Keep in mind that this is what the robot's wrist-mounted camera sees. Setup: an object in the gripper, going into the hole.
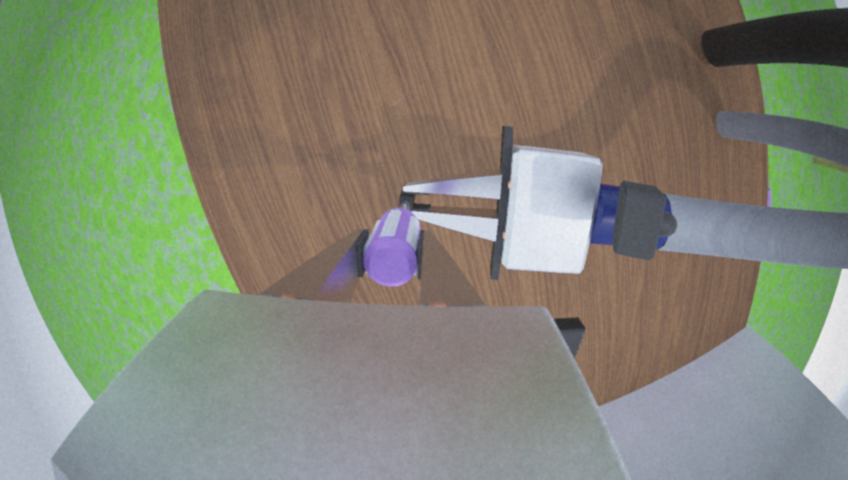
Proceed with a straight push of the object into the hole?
Yes. It's lined up and straight, so slide it straight in.
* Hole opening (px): x=405, y=204
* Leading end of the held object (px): x=405, y=204
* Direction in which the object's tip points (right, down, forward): [0.02, -0.37, 0.93]
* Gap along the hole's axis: 0.2 mm
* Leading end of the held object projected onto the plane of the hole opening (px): x=405, y=204
